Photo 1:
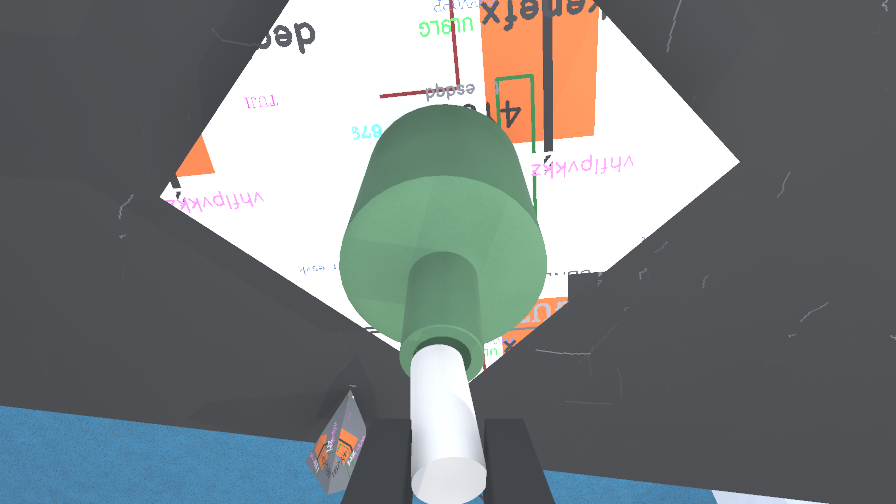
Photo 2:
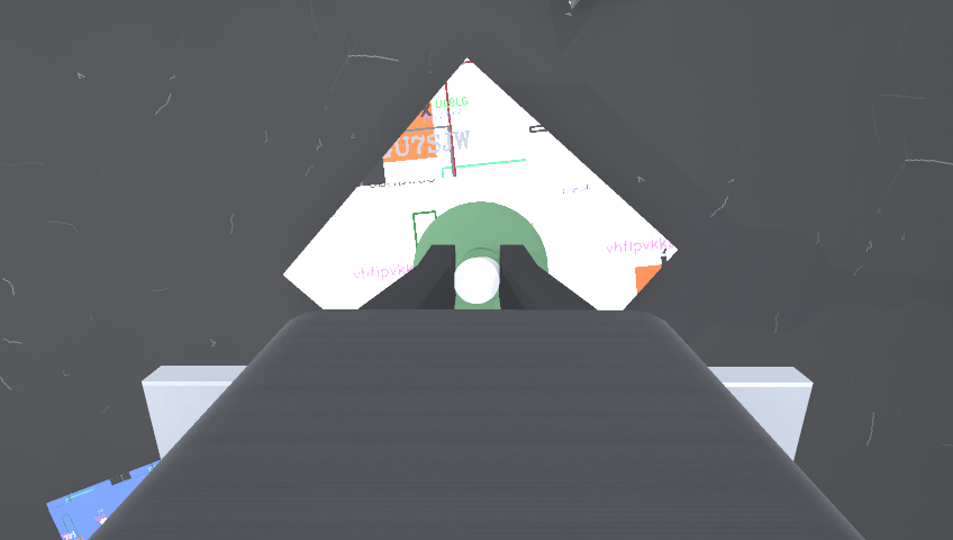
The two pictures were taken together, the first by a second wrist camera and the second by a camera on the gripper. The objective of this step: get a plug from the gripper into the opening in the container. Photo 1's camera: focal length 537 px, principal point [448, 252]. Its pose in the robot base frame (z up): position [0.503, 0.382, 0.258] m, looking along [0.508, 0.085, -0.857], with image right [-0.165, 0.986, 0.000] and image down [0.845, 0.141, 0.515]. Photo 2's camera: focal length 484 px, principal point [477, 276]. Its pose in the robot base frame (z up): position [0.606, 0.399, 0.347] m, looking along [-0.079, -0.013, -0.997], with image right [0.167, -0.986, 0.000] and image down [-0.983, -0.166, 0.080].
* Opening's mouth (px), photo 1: [442, 359]
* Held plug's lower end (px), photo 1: [437, 364]
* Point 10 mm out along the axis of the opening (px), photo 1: [441, 389]
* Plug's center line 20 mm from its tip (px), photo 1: [444, 429]
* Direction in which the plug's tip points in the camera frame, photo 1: [-0.09, -0.51, 0.85]
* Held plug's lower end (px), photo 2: [484, 273]
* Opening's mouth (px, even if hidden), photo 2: [481, 276]
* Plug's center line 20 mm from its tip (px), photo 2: [479, 277]
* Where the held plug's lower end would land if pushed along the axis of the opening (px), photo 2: [484, 273]
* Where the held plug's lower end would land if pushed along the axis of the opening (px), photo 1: [437, 362]

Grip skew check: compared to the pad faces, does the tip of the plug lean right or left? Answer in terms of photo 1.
Left

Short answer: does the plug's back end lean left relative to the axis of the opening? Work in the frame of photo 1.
No

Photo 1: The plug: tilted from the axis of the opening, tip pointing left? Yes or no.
Yes

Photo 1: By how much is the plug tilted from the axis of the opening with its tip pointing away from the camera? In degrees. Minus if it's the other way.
0

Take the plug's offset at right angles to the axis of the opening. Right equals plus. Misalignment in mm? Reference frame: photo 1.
-1.2 mm
